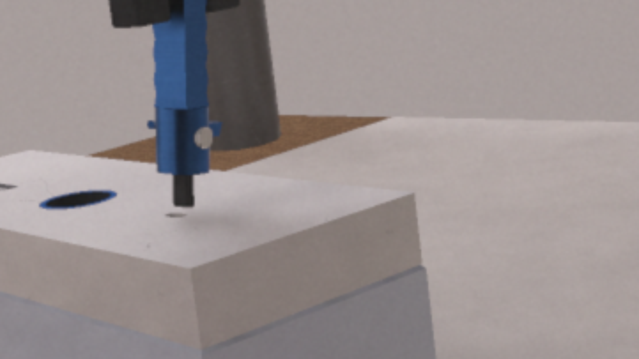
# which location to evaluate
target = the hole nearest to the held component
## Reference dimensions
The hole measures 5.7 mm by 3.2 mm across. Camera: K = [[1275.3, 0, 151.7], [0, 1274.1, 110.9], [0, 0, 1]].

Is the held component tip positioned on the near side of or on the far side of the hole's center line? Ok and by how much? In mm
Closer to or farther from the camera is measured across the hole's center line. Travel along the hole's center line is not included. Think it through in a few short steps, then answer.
Bottom at (183, 206), hole at (175, 215)
Gap along the axis ≈ 2.0 mm
Pushed straight in, it lands at (185, 215)
Its miss has a component of 1.6 px to the near side
Scale that way ≈ 1.05 px/mm
Offset = 1.6 / 1.05 = 1.5 mm
=> Near side, 1.5 mm
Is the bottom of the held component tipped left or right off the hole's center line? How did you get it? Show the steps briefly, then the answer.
Bottom at (183, 206)
30 mm back along its center line: (180, 64)
If it were straight, that would be at (164, 65)
The difference has a component of 16.0 px right
At about 4.82 px/mm, that's 16.0 / 4.82 = 3.3 mm
Its back end leans asin(3.3 / 30) = 6° that way, so its bottom points left
=> Left
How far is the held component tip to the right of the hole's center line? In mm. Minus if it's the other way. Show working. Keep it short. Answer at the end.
Bottom at (183, 206), hole at (175, 215)
Gap along the axis ≈ 2.0 mm
Pushed straight in, it lands at (185, 215)
Its miss has a component of 9.2 px right
Scale that way ≈ 4.73 px/mm
Offset = 9.2 / 4.73 = 1.9 mm
=> 1.9
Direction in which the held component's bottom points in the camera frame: [0.02, 0.99, 0.10]
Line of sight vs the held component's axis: 80°
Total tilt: 7°
